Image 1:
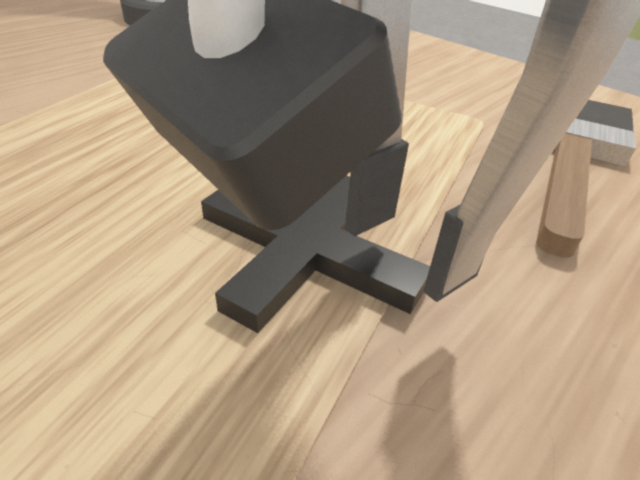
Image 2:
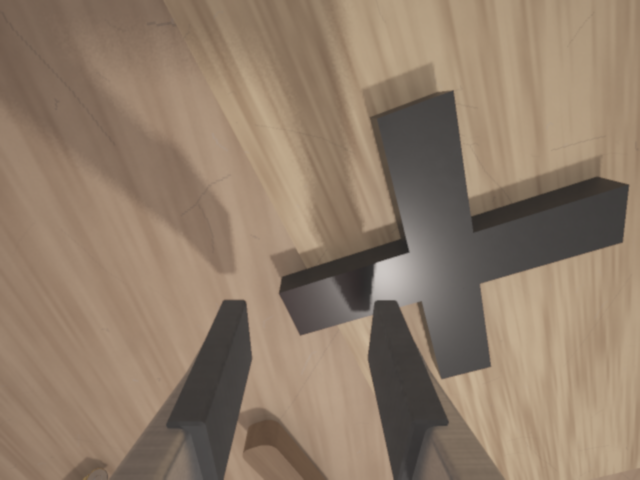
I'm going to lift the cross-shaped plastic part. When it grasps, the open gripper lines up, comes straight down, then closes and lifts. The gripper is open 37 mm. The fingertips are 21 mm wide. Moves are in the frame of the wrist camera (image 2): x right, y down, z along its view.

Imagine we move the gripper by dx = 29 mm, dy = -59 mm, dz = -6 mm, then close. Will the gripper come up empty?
No

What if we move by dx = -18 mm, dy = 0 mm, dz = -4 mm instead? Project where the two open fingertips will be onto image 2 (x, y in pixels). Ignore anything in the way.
(186, 334) and (312, 334)

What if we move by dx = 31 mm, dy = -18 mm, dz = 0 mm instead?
(351, 273) and (470, 274)

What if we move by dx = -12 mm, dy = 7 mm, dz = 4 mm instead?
(216, 349) and (332, 349)
